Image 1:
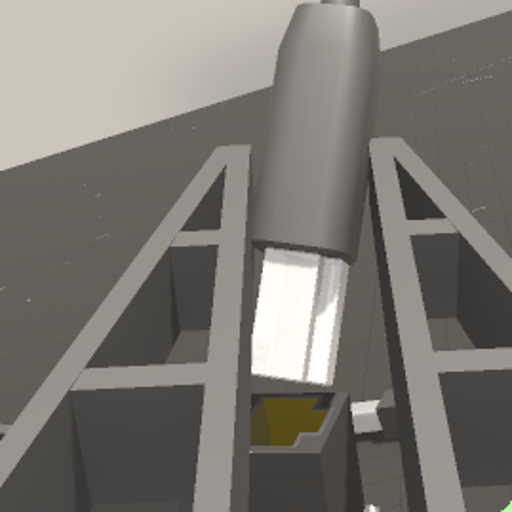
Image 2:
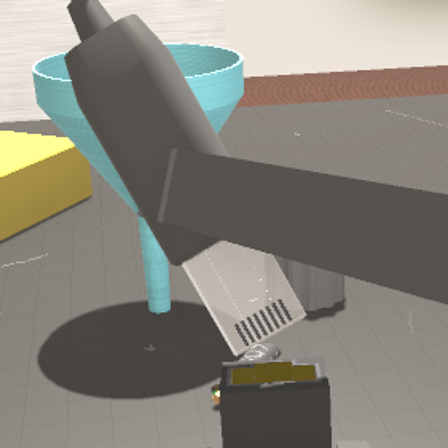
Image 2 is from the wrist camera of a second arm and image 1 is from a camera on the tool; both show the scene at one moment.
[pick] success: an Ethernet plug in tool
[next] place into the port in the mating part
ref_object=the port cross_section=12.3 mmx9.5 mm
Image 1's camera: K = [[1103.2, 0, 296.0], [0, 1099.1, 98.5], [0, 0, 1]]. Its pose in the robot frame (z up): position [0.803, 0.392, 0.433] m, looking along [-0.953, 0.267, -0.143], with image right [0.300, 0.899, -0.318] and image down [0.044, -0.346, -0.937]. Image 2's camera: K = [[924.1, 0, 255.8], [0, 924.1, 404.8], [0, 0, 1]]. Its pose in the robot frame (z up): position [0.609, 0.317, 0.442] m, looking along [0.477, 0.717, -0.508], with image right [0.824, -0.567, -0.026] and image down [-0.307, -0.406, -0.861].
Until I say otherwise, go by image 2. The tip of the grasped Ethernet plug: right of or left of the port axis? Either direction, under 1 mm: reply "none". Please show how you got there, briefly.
Leading end at [270, 334], port at [273, 374]
Gap along the axis ≈ 5.5 mm
Pushed straight in, it lands at [272, 370]
Its miss has a component of 0.7 px left
Scale that way ≈ 6.92 px/mm
Offset = 0.7 / 6.92 = 0.1 mm
Answer: none

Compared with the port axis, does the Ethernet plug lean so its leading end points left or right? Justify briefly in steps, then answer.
Leading end at [270, 334]
30 mm back along its center line: [163, 147]
If it were straight, that would be at [259, 115]
The difference has a component of 99.7 px left
At about 7.37 px/mm, that's 99.7 / 7.37 = 13.5 mm
Its tail end leans asin(13.5 / 30) = 27° that way, so its leading end points right
Answer: Right

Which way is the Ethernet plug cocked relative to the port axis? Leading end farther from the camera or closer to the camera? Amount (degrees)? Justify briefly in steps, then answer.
If it were straight, the Ethernet plug would be seen about 74° from end-on
It's seen about 85° from end-on
Its tail end leans 85 - 74 = 11° farther from the camera, so its leading end points closer to the camera
Answer: Closer, 11°

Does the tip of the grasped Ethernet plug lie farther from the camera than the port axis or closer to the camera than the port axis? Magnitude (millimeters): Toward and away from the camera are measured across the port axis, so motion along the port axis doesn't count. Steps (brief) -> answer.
Image 2: leading end at [270, 334], port at [273, 374]
Image 1: leading end at [284, 379], port at [277, 421]
Let g be the gap along the axis, d the offset away from image 2's camera, and s the offset to the right in image 2
s ≈ -0.1 mm
In image 2 it looks 5.7 mm out along the axis: 0.95 g + 0.31 d = 5.7
In image 1 it looks 1.6 mm across the axis (right is positive): 0.94 d - 0.35 s = 1.6
Solving: g = 5.5 mm, d = 1.7 mm
Answer: Farther, 1.7 mm

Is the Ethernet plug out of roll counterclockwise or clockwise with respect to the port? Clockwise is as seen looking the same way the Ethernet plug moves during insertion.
Counterclockwise
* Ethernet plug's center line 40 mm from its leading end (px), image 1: [331, 63]
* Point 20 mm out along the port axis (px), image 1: [253, 266]
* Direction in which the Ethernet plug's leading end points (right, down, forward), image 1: [-0.15, 0.96, -0.23]
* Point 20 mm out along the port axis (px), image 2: [266, 235]
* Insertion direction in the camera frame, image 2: [0.05, 0.94, 0.34]
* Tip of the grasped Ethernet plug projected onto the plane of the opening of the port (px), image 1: [290, 420]
